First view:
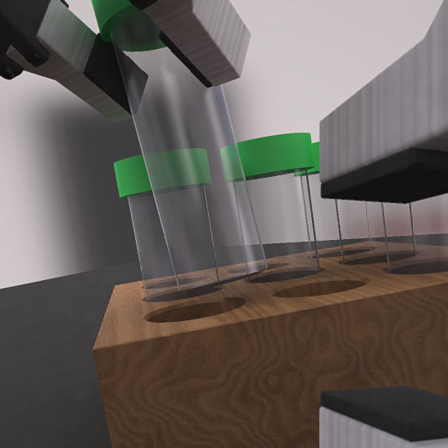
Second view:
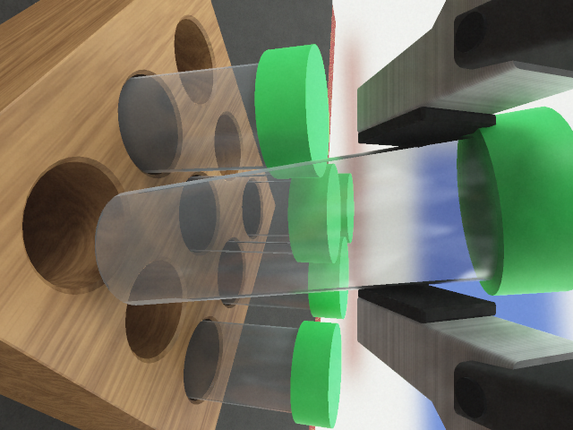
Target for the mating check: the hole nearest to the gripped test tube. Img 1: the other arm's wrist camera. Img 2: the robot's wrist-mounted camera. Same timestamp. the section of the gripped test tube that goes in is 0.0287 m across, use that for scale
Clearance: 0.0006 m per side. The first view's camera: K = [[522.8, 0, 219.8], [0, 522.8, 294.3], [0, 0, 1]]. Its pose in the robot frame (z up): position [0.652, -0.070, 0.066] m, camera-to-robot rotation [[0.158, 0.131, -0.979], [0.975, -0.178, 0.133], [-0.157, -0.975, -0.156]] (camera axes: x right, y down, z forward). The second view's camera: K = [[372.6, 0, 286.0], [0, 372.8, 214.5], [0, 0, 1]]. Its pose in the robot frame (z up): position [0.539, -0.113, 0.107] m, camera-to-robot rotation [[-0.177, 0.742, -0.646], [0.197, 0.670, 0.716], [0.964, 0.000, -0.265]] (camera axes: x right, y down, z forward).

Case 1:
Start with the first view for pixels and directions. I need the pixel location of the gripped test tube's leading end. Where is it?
(224, 281)

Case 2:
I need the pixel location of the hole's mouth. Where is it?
(195, 309)

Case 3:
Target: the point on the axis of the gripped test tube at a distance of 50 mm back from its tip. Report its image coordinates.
(182, 123)

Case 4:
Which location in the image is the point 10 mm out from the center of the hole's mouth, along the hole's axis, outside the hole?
(189, 277)

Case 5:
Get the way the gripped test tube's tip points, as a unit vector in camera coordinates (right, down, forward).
[0.25, 0.96, 0.08]

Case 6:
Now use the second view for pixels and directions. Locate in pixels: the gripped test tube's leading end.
(134, 247)

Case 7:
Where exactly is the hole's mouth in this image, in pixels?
(86, 225)

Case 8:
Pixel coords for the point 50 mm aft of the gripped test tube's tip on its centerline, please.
(327, 224)

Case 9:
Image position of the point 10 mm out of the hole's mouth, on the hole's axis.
(121, 225)

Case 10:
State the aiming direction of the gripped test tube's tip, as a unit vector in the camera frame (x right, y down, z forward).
[-0.96, 0.12, 0.27]

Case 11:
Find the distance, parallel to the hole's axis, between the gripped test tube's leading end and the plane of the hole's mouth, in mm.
6.7 mm

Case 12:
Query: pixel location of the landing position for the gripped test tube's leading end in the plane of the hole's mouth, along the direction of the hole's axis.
(112, 247)

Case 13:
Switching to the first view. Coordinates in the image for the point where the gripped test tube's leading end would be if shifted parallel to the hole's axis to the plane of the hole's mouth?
(227, 302)

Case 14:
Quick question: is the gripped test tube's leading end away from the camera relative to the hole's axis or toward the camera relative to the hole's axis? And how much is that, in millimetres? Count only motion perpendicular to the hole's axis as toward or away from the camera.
away, 2.7 mm

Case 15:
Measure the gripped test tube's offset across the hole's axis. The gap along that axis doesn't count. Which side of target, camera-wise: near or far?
Far.

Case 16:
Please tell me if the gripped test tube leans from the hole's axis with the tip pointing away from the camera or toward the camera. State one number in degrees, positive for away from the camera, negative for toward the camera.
-5
